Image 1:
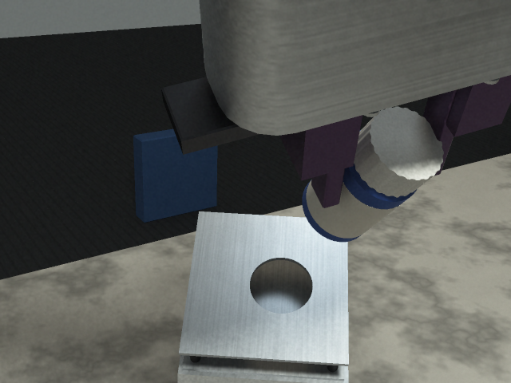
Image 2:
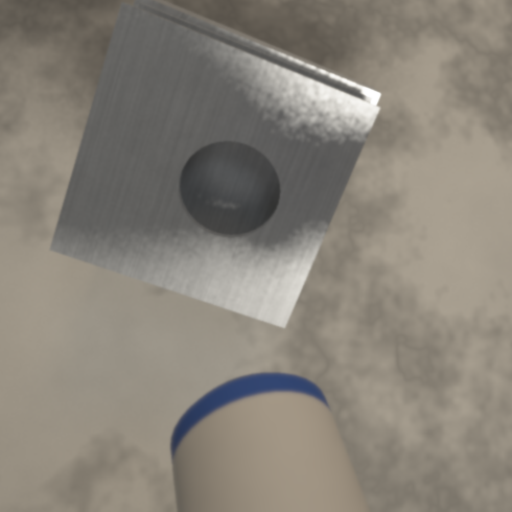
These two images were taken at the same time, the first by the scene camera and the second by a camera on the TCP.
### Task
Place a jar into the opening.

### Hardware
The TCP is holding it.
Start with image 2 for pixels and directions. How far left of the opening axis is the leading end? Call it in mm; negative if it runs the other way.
-15.6
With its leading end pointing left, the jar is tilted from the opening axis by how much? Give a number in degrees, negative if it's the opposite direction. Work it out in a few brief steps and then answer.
Leading end at (249, 419)
10 mm back along its center line: (262, 472)
If it were straight, that would be at (244, 462)
The difference has a component of 21.0 px right
At about 6.39 px/mm, that's 21.0 / 6.39 = 3.3 mm
Its tail end leans asin(3.3 / 10) = 19° that way, so its leading end points left
Answer: 19
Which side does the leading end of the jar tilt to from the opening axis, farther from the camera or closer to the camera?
closer
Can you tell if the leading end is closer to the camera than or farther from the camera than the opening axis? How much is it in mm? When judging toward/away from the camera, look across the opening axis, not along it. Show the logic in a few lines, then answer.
Image 2: leading end at (249, 419), opening at (229, 190)
Image 1: leading end at (333, 209), opening at (281, 284)
Let g be the gap along the axis, d the offset away from image 2's camera, and s the offset to the right in image 2
s ≈ 15.6 mm
In image 2 it looks 35.2 mm out along the axis: 0.32 g + 0.94 d - 0.14 s = 35.2
In image 1 it looks 28.2 mm out along the axis: 0.47 g - 0.87 d + 0.12 s = 28.2
Solving: g = 79.5 mm, d = 12.7 mm
Answer: farther, 12.7 mm
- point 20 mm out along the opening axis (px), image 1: (282, 263)
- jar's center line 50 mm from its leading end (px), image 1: (405, 144)
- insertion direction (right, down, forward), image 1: [0.00, 0.59, 0.81]
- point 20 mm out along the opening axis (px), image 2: (220, 213)
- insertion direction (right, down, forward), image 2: [-0.05, -0.30, 0.95]
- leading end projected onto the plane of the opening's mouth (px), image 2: (271, 242)
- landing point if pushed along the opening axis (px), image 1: (317, 308)
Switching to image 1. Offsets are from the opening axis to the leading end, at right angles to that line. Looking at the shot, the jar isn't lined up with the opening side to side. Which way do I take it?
Left
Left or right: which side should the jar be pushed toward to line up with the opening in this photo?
left
